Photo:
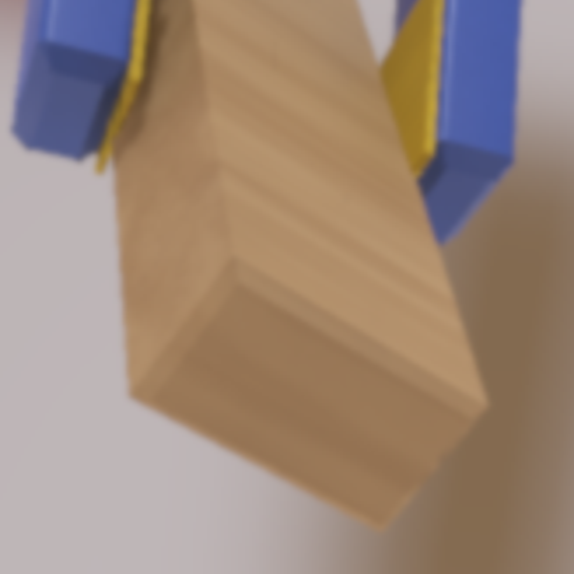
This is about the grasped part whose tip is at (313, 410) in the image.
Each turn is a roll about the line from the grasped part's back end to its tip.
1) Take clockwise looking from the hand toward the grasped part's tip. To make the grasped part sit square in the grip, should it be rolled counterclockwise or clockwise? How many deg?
Clockwise, 20°
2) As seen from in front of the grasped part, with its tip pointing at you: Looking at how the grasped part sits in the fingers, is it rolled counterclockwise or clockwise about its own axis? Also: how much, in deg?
Clockwise, 20°
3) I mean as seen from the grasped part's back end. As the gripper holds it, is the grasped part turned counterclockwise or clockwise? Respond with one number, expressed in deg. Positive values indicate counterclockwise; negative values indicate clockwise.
20
